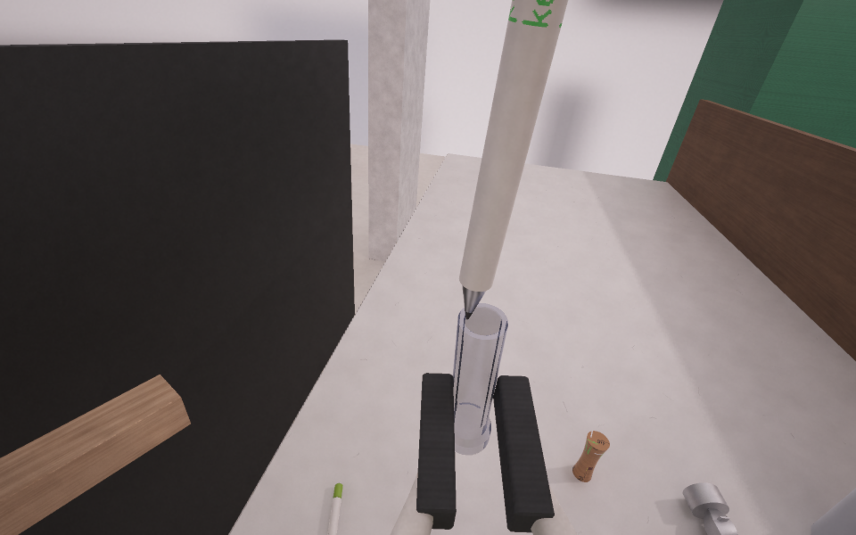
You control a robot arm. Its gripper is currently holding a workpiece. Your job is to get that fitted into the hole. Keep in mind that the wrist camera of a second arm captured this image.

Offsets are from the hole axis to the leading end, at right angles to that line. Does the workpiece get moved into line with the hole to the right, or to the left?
right
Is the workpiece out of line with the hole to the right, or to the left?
left
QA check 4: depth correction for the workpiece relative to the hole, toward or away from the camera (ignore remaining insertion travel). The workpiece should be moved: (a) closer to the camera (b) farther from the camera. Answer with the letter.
b
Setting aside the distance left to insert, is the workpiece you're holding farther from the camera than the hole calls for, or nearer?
Nearer
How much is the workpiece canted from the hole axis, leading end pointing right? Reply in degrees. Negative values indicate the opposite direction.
-4
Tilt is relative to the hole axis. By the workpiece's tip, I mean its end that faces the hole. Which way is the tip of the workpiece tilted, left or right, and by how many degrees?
Left, 4 degrees
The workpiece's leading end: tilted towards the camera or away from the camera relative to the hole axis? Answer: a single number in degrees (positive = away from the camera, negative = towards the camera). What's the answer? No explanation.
-1
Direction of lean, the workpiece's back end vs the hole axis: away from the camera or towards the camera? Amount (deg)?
1° away
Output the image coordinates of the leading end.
(467, 318)
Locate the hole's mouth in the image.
(482, 320)
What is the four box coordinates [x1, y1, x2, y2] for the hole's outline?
[464, 307, 502, 334]
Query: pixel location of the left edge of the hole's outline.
(464, 317)
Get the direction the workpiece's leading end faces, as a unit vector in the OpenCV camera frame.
[-0.10, 0.78, 0.62]
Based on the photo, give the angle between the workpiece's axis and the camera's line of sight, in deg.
45
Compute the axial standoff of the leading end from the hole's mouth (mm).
1.9
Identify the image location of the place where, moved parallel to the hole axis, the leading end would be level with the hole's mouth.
(466, 324)
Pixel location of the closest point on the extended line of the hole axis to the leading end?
(483, 314)
